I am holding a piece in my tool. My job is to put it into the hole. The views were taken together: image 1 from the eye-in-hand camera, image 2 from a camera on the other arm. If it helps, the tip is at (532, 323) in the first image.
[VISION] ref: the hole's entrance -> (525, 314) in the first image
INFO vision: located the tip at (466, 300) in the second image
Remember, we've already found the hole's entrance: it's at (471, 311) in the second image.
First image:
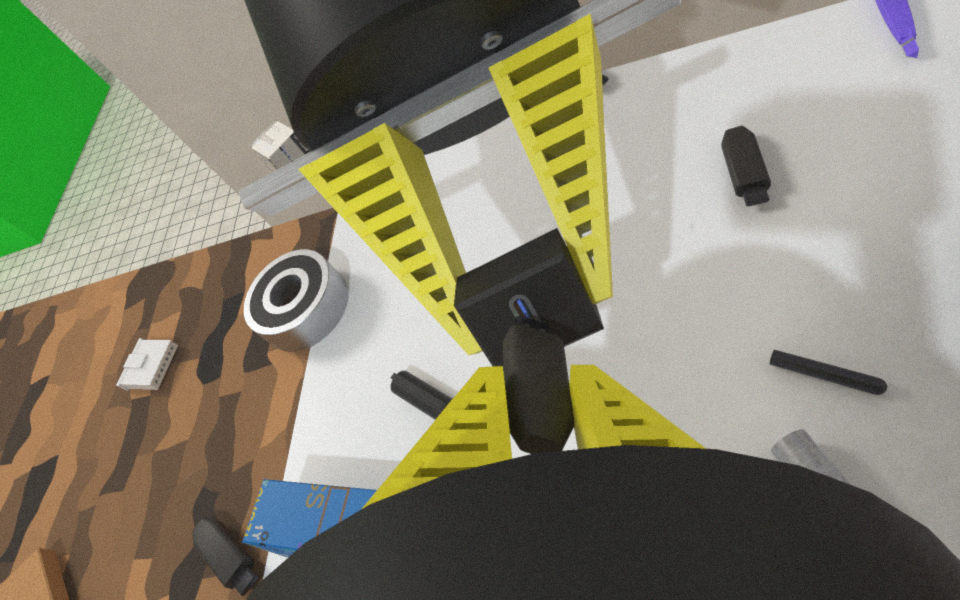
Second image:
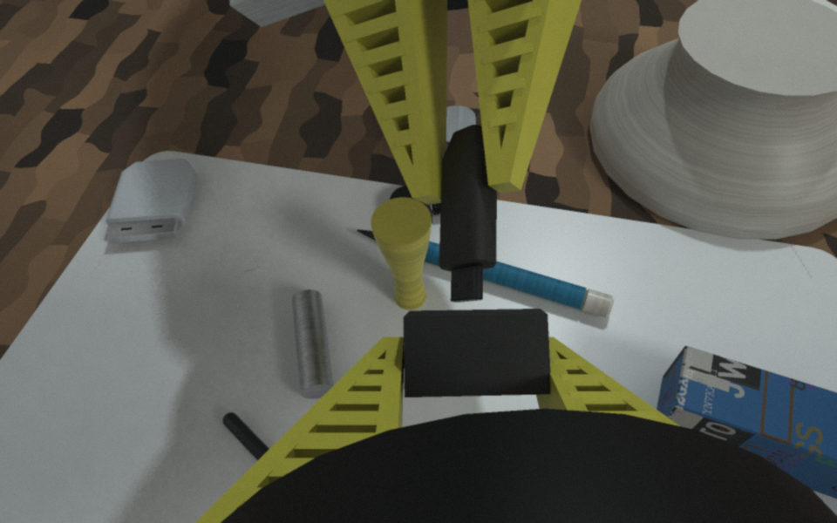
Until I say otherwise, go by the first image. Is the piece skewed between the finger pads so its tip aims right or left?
right

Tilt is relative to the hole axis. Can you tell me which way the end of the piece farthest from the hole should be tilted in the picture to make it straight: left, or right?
Right

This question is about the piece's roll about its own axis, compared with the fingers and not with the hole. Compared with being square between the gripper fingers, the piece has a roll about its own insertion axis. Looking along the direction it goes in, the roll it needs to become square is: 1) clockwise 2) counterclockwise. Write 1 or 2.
2

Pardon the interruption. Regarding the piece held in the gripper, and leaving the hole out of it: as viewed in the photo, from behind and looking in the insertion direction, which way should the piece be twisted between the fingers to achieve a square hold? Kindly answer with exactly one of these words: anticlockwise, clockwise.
anticlockwise

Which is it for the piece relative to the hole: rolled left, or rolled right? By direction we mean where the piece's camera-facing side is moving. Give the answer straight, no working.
left

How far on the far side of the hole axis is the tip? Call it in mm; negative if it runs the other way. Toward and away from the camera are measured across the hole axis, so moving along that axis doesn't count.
1.3

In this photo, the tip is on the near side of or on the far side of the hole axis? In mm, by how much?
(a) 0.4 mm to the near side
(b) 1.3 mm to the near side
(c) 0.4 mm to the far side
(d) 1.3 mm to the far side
d

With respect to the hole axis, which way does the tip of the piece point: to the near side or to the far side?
near side

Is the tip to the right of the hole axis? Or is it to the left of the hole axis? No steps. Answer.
right

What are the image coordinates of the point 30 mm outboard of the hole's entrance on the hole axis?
(533, 392)

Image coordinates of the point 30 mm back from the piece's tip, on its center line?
(538, 416)

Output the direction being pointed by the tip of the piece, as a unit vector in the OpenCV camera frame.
[0.03, -0.54, 0.84]

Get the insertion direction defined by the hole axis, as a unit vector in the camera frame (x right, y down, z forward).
[0.01, -0.46, 0.89]

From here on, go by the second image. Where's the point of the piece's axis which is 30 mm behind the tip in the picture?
(469, 164)

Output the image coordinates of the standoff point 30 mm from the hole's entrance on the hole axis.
(466, 169)

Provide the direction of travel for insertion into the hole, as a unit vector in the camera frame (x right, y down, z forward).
[0.02, 0.99, -0.13]

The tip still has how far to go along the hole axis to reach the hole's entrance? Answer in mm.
2.3 mm

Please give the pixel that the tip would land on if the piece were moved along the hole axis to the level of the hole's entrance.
(466, 311)

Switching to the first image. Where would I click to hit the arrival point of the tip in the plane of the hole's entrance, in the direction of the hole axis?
(531, 318)
